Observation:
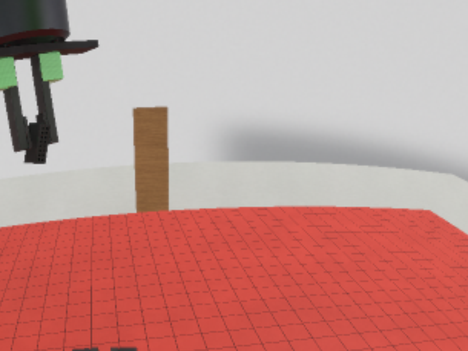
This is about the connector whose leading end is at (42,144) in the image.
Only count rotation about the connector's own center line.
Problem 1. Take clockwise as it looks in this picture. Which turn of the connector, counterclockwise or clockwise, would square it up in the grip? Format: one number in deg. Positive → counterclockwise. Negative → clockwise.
+15.6
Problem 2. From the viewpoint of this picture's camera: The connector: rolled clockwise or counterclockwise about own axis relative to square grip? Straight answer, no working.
clockwise
